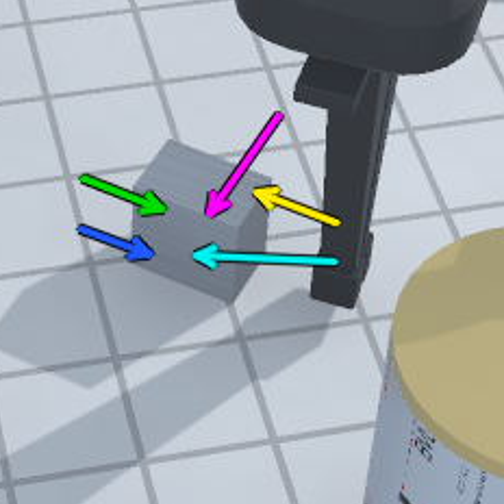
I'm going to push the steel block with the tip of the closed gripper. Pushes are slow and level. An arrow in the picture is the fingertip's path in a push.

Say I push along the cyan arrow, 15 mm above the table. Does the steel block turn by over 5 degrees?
Yes.
